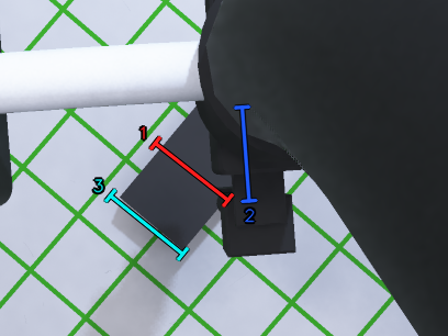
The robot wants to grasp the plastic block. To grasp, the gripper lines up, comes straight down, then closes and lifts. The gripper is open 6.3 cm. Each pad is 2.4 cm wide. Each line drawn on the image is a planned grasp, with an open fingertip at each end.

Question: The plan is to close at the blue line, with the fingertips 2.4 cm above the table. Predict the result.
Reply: It slips out as the fingers close.
